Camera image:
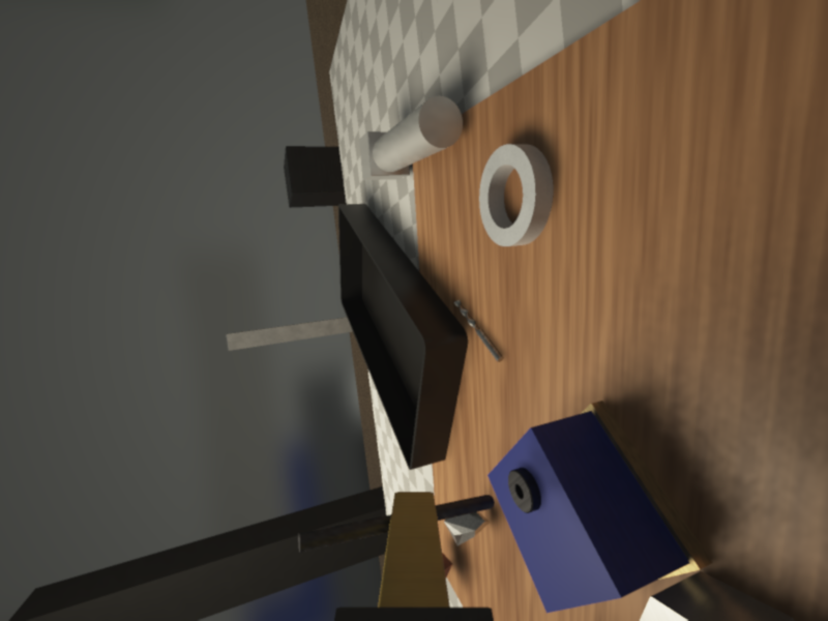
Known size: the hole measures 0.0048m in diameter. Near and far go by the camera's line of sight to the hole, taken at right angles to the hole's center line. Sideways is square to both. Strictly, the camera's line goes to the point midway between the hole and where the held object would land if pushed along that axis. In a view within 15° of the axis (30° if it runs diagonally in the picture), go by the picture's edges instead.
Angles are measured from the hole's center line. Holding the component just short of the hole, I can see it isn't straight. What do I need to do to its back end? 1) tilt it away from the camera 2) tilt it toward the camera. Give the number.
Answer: 1

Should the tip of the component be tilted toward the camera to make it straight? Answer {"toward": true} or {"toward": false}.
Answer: {"toward": true}

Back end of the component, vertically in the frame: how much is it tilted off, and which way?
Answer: 5°, up

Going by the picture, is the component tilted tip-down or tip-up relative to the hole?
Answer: tip-down

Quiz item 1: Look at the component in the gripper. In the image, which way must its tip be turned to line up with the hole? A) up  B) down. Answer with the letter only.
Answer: A

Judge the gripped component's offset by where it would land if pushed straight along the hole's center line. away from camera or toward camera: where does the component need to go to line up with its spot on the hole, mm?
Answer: toward camera, 1.3 mm
